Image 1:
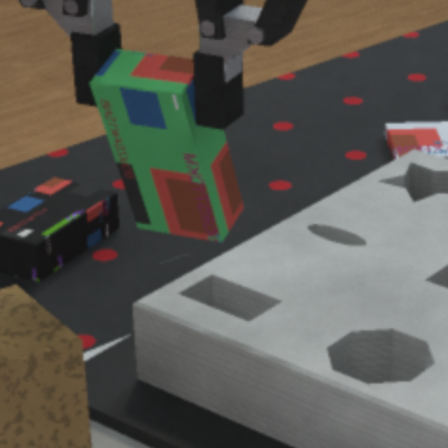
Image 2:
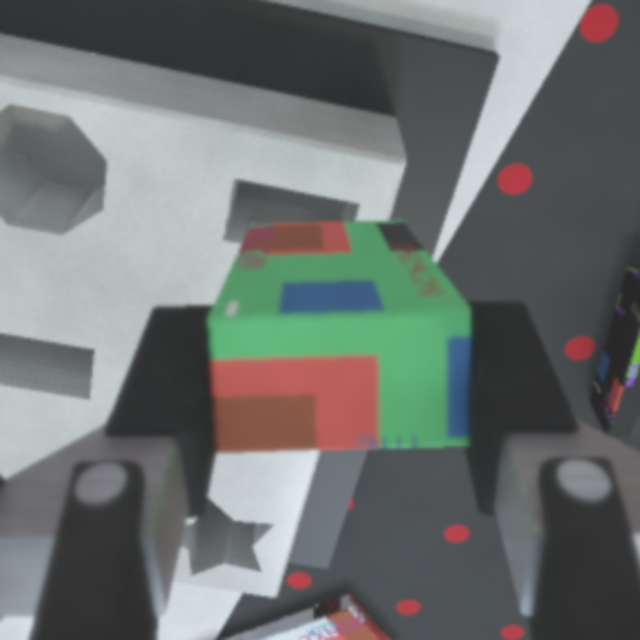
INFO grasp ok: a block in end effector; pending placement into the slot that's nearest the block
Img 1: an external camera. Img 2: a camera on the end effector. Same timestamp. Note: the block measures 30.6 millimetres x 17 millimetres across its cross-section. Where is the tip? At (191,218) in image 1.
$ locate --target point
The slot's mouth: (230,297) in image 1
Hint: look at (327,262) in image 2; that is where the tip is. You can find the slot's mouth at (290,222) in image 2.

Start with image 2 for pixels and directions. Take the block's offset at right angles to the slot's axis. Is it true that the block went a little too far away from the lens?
No

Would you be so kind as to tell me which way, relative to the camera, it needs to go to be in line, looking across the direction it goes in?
Away from the camera

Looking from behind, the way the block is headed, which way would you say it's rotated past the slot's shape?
Counterclockwise.

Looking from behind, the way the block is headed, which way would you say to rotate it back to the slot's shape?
Clockwise.

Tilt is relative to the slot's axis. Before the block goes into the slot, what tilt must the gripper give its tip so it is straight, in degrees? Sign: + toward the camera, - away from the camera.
+18°

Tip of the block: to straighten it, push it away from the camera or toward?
Toward
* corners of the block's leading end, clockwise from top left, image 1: (162,196), (242,209), (221,242), (140,228)
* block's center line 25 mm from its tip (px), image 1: (173,159)
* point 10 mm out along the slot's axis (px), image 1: (229,271)
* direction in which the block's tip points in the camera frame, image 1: [0.13, 0.67, 0.73]
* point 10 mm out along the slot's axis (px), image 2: (288,242)
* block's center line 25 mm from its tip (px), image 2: (331,298)
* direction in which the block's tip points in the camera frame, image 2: [-0.02, -0.13, 0.99]
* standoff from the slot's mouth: 31 mm
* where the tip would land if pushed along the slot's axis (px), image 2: (328,195)
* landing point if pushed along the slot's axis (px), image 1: (194,301)
